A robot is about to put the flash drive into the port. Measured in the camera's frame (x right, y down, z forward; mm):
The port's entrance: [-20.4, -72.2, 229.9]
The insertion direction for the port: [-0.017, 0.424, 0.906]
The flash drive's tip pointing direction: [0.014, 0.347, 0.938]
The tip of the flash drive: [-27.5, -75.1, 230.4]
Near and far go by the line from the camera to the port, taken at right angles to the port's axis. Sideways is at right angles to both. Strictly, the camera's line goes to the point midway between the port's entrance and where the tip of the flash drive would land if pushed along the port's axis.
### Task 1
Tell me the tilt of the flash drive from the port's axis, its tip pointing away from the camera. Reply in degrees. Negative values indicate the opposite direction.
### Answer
5
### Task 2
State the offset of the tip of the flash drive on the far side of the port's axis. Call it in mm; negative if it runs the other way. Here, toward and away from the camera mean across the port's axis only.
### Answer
3.7
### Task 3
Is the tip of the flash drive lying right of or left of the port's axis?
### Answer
left
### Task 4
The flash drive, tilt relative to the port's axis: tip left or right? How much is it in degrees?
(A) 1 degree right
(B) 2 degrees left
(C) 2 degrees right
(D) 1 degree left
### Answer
C
